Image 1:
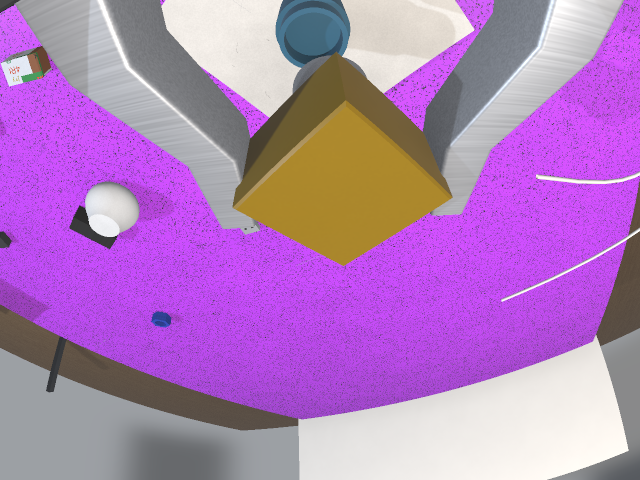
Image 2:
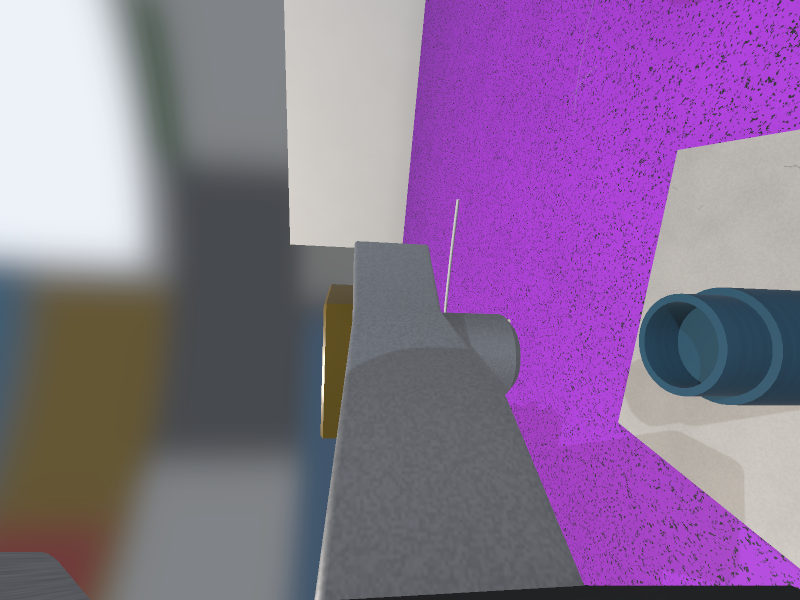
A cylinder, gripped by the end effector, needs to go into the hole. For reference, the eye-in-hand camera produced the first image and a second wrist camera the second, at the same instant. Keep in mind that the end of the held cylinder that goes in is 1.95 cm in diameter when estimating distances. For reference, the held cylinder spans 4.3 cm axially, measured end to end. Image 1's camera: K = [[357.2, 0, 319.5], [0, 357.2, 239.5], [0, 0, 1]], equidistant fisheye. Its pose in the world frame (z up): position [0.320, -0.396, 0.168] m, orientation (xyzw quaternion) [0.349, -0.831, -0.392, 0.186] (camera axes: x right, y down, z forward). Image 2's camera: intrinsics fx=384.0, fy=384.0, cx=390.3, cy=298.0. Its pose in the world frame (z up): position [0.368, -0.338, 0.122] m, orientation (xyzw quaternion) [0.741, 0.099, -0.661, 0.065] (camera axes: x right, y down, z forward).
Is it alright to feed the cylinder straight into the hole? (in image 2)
Not yet. Shift the cylinder 3.4 mm toward the top of the picture and 2.3 mm to the near side. Then slide it straight in.
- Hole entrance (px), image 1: (313, 39)
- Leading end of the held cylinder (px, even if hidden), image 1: (330, 86)
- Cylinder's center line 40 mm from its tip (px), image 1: (343, 190)
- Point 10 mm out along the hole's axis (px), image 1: (314, 48)
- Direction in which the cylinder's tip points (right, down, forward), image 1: [-0.03, -0.78, 0.62]
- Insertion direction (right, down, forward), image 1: [-0.03, -0.78, 0.62]
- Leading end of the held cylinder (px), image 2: (506, 354)
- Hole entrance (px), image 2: (677, 344)
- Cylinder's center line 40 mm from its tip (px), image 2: (339, 351)
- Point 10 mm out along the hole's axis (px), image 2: (640, 343)
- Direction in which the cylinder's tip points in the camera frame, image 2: [0.99, 0.03, 0.12]
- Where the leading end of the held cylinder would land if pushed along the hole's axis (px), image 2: (670, 357)
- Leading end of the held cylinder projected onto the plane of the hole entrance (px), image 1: (323, 34)
